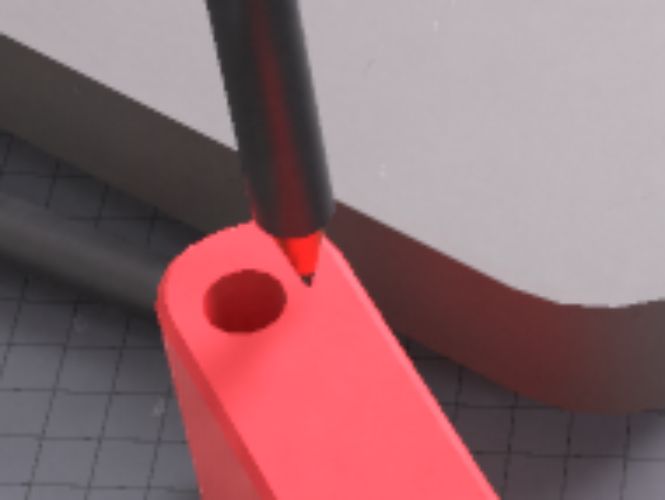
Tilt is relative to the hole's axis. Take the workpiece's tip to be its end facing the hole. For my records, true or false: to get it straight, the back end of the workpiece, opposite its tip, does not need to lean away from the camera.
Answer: False

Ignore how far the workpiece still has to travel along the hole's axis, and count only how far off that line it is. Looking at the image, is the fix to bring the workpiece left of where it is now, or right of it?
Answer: The fix is to bring it left.

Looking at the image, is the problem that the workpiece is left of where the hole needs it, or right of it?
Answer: It's right of it.

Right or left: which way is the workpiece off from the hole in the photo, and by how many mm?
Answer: Right, 8.2 mm
